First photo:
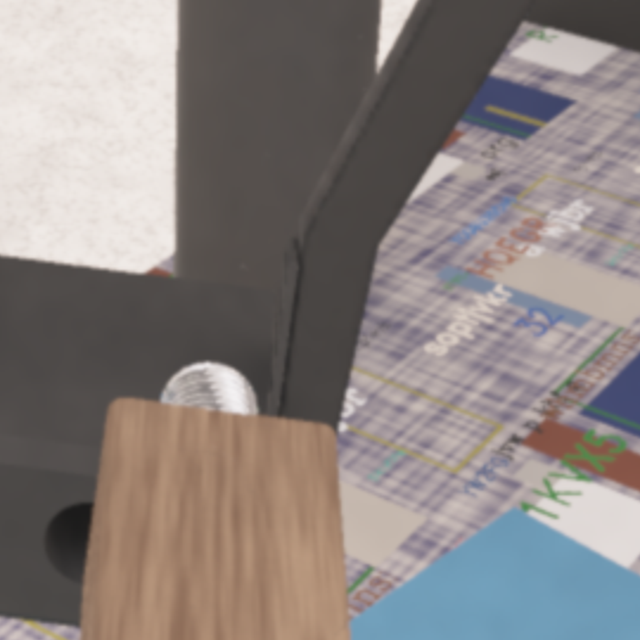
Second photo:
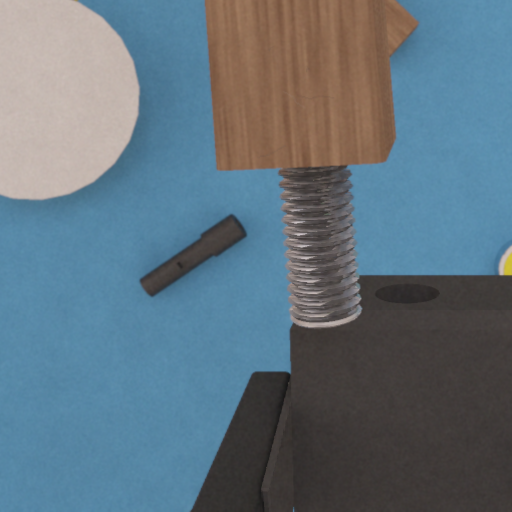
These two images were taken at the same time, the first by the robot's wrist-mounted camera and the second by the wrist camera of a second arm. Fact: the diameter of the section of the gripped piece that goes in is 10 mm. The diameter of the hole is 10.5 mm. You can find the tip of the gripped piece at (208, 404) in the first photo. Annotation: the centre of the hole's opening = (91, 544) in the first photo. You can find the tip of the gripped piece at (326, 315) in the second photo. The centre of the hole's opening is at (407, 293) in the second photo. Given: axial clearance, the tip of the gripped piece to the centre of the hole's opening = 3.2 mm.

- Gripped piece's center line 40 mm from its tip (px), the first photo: (207, 610)
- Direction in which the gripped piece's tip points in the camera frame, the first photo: [0.02, -0.38, 0.93]
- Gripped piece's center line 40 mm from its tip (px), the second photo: (303, 21)
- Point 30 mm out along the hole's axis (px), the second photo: (406, 108)
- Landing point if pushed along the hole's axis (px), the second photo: (326, 338)
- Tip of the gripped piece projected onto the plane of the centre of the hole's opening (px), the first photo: (210, 390)

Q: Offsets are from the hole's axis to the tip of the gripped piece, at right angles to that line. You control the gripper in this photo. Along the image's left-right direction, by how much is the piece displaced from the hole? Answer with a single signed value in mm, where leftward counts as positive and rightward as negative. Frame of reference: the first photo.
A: -9.6 mm

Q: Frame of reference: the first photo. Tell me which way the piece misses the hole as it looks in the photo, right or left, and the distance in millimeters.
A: Right, 9.6 millimeters

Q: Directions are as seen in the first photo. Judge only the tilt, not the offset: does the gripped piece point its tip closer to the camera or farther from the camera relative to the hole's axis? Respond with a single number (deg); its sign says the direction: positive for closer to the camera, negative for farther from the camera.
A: -2

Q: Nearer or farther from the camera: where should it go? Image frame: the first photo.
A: farther

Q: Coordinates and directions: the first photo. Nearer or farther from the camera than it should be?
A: nearer
